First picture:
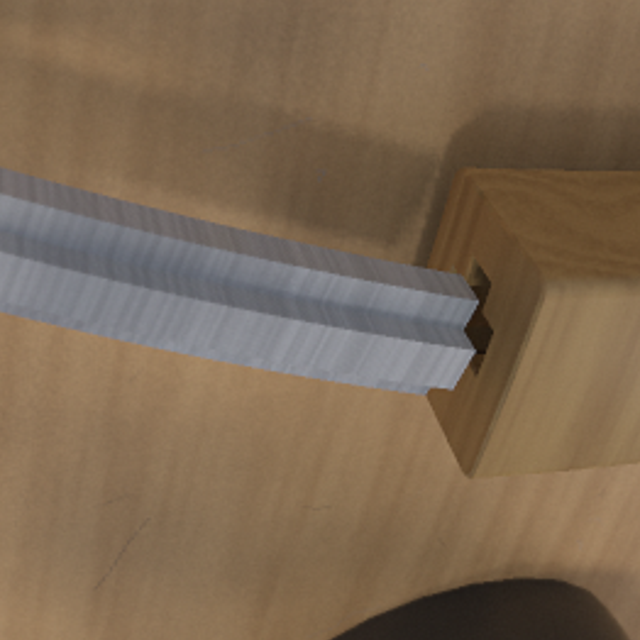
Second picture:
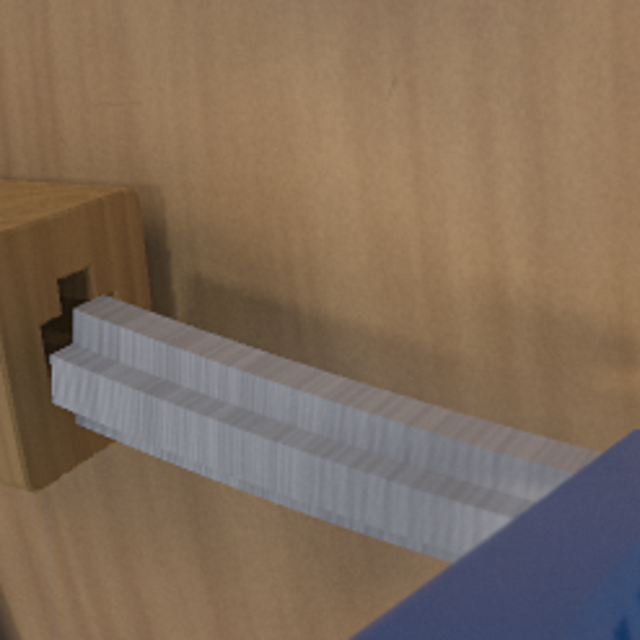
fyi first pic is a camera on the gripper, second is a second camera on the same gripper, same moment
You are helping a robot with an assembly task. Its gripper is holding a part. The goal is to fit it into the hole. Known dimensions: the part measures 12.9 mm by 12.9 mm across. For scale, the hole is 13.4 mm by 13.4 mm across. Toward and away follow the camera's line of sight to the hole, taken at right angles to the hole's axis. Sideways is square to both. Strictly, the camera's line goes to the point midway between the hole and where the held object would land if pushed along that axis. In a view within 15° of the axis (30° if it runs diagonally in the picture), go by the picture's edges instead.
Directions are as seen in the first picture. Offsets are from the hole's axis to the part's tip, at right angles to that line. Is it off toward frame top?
No
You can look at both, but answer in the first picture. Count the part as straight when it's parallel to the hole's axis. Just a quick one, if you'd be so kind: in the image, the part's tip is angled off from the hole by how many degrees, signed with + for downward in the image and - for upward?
+8°
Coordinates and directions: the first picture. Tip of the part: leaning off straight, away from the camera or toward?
Away
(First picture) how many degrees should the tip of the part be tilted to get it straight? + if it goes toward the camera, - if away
+7°
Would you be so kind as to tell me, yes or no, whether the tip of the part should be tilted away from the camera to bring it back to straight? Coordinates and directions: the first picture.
No
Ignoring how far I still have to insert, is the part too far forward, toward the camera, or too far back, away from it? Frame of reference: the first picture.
It's too far forward.
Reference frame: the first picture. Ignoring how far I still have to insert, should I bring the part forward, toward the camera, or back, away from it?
I should bring it back.
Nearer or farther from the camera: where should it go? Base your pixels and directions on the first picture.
farther
